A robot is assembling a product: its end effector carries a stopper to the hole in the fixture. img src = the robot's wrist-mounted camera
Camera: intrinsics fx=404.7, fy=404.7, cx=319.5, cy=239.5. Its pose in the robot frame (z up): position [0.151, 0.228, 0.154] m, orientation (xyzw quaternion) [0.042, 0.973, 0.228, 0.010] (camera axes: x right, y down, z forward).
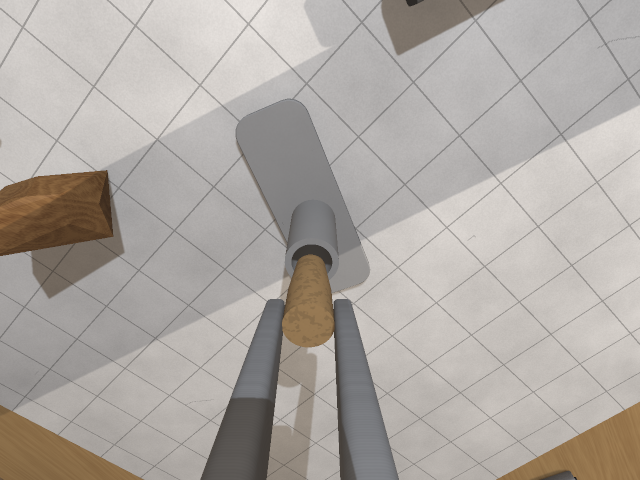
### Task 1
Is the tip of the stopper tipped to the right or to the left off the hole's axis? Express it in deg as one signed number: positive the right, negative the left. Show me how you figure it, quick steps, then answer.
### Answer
Tip at (310, 267)
30 mm back along its center line: (308, 311)
If it were straight, that would be at (308, 314)
The difference has a component of 0.0 px to the right
At about 3.07 px/mm, that's 0.0 / 3.07 = 0.0 mm
Its rear end leans asin(0.0 / 30) = 0° that way
=> 0

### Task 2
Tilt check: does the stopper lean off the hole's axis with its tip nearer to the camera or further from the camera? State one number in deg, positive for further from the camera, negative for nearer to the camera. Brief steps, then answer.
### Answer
If it were straight, the stopper would be seen about 30° from end-on
It's seen about 28° from end-on
Its rear end leans 30 - 28 = 2° nearer to the camera, so its tip points further from the camera
=> 2

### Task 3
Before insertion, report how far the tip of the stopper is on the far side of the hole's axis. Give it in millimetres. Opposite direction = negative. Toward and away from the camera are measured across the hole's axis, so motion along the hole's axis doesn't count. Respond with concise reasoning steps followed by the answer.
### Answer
Tip at (310, 267), hole at (311, 262)
Gap along the axis ≈ 0.3 mm
Pushed straight in, it lands at (310, 267)
Its miss has a component of 4.8 px further from the camera
Scale that way ≈ 2.22 px/mm
Offset = 4.8 / 2.22 = 2.2 mm
=> 2.2

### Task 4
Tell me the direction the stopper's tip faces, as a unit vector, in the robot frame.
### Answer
[0.00, 0.03, -1.00]

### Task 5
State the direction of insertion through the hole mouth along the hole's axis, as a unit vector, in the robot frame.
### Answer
[0.00, 0.00, -1.00]

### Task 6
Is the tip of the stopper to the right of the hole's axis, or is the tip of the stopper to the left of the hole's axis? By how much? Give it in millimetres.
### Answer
Left, 0.4 mm
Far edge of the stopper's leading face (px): (310, 280)
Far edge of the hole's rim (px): (311, 280)
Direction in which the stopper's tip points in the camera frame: [0.00, -0.41, 0.91]
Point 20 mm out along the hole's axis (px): (310, 291)
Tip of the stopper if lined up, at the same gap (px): (311, 262)
